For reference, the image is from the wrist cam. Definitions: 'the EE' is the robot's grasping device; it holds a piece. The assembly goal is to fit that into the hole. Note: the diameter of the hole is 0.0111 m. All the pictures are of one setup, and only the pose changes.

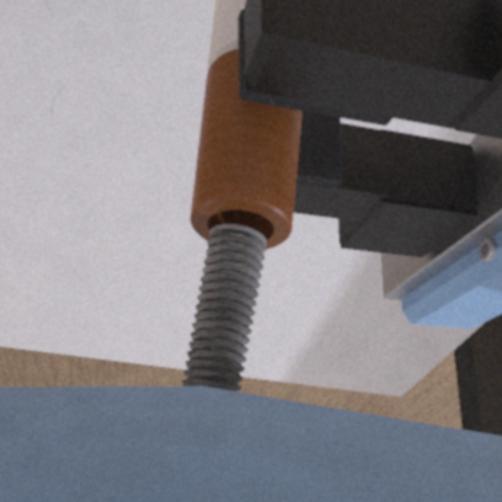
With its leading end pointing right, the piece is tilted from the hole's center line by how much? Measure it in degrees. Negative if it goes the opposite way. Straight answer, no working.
4
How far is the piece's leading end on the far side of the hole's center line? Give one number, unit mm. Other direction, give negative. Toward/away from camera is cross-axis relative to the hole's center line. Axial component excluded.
1.8
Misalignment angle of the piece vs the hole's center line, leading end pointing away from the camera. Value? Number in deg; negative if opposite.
-4
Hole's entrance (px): (240, 228)
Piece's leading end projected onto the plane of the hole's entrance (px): (238, 233)

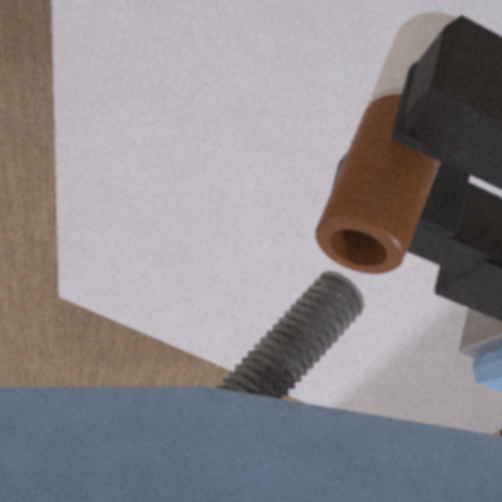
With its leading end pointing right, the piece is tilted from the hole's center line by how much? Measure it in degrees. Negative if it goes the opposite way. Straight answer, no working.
19
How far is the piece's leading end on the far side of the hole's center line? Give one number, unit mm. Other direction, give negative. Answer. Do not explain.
-3.7
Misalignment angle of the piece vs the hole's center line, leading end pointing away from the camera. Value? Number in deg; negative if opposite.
2
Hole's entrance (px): (357, 248)
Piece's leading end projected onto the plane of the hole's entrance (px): (364, 239)

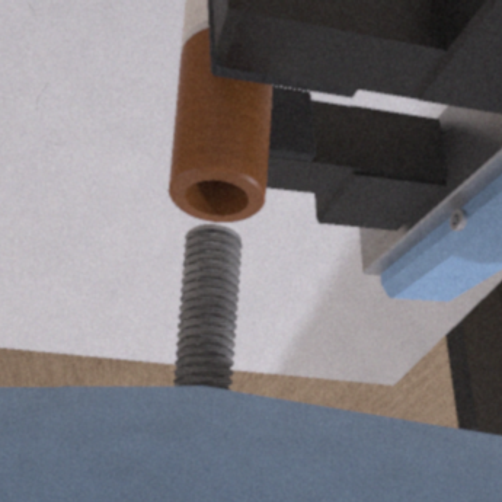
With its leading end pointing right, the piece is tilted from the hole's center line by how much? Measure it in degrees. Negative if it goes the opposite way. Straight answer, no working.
0
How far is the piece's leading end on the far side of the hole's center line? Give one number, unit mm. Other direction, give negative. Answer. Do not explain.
0.0
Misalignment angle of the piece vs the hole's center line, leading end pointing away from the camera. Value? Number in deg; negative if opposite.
0
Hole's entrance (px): (216, 198)
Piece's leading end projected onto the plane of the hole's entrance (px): (216, 198)
